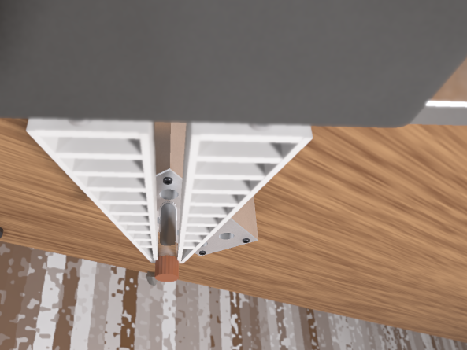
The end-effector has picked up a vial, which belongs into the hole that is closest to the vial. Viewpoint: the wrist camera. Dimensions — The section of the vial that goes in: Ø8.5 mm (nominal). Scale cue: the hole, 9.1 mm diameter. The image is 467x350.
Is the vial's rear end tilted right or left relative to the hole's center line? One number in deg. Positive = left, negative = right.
0.0
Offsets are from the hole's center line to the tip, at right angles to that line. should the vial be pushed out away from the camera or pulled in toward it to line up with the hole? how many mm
pulled in toward the camera, 3.8 mm
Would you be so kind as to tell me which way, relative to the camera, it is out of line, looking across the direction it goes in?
Away from the camera
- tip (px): (168, 202)
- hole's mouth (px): (168, 194)
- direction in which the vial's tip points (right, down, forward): [0.01, -0.91, 0.42]
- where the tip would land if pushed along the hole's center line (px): (168, 198)
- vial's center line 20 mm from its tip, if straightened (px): (167, 239)
